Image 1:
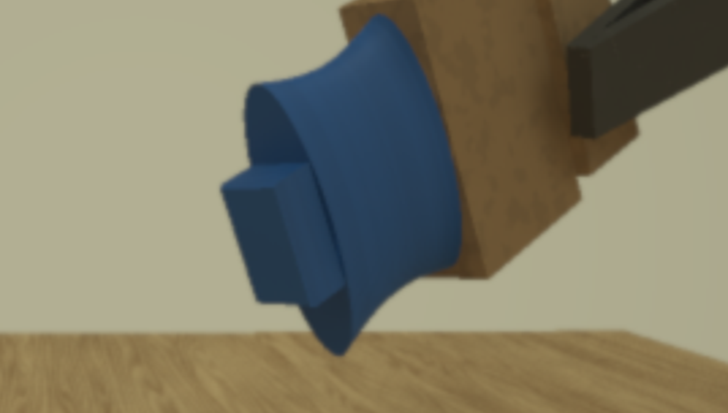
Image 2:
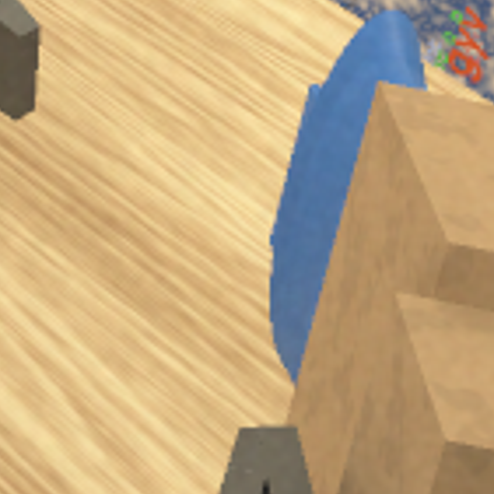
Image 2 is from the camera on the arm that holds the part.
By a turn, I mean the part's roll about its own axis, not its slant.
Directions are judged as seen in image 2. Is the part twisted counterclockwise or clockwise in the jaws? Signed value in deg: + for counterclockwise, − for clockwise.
-12
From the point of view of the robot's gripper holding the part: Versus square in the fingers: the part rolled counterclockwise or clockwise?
clockwise
